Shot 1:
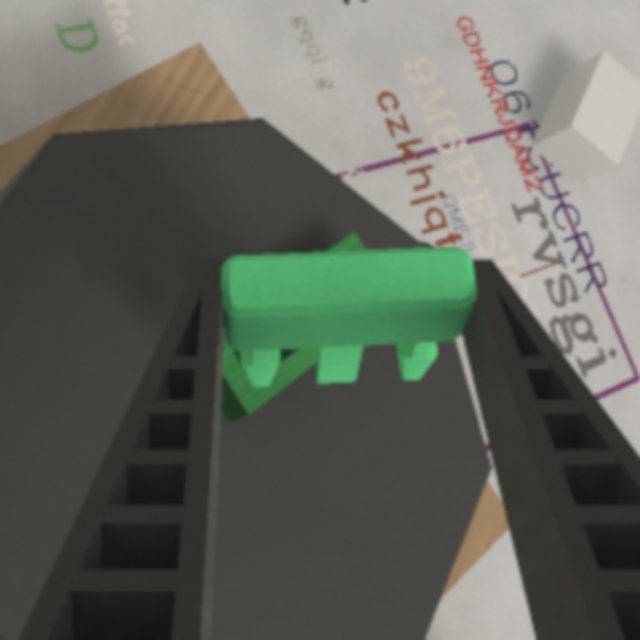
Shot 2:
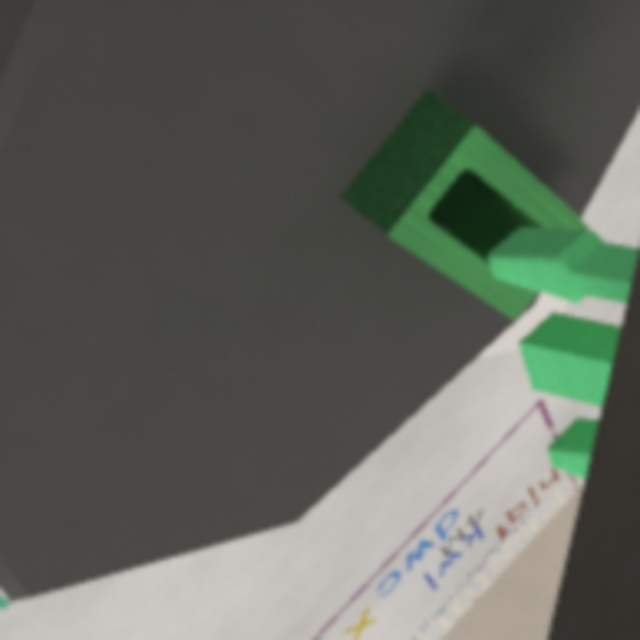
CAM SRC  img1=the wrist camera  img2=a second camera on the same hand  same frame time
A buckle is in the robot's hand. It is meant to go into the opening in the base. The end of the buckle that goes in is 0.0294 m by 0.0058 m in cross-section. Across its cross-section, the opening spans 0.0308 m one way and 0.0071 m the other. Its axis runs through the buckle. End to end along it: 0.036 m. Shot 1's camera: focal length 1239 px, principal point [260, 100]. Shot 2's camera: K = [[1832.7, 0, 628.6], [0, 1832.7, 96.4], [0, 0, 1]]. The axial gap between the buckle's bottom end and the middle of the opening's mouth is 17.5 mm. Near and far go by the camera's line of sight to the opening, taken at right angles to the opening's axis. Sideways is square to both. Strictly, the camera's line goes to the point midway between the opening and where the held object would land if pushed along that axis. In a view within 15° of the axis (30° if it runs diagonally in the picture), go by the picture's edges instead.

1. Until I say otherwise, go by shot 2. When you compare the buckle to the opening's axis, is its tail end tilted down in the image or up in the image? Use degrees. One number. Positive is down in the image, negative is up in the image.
-20

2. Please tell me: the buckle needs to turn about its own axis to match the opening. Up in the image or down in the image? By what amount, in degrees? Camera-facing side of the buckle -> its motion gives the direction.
Down, 36 degrees

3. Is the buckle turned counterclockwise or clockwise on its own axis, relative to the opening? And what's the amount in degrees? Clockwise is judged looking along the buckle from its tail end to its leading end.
Clockwise, 36 degrees

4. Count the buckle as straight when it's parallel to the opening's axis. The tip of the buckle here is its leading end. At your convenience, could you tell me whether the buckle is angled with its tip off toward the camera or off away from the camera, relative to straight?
Away

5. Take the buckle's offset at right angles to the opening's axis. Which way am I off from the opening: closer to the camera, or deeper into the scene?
Closer to the camera.
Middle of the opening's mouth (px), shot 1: [304, 318]
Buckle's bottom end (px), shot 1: [334, 365]
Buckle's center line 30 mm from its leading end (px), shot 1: [346, 296]
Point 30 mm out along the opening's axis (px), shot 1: [398, 275]
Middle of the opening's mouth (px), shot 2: [497, 230]
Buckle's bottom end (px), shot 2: [538, 349]
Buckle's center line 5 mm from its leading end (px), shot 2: [576, 358]
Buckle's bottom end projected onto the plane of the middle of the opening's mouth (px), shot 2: [421, 253]
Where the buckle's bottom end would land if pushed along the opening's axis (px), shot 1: [282, 385]
